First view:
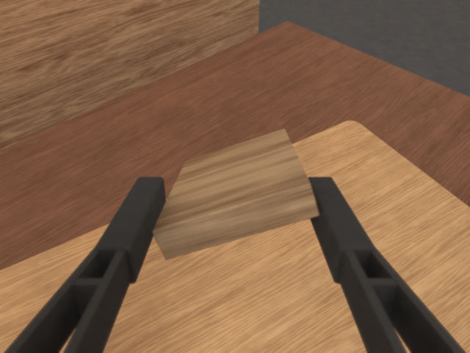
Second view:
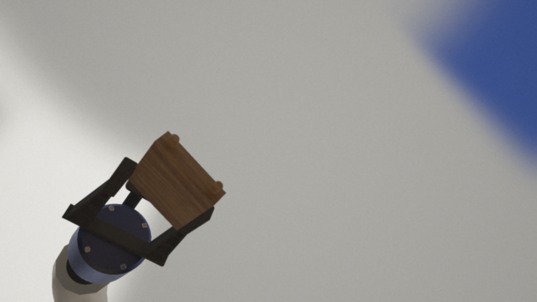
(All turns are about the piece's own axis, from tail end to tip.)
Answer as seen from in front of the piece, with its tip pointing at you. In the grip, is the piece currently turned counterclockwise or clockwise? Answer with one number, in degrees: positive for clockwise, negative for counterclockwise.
+19
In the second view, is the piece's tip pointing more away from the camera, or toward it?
toward
